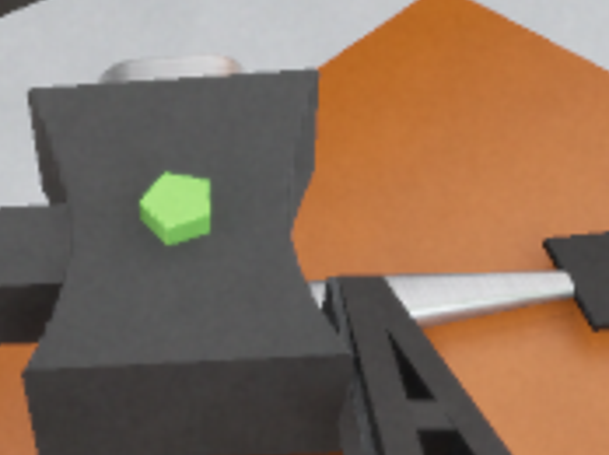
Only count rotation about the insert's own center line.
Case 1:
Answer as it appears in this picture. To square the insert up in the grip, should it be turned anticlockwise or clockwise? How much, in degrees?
7 degrees clockwise

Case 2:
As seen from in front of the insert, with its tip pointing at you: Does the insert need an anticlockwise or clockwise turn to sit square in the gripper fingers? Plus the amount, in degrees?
7 degrees anticlockwise

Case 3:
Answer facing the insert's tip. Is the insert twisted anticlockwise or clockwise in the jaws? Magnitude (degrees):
7 degrees clockwise

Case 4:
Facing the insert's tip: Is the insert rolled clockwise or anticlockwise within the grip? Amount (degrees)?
7 degrees clockwise
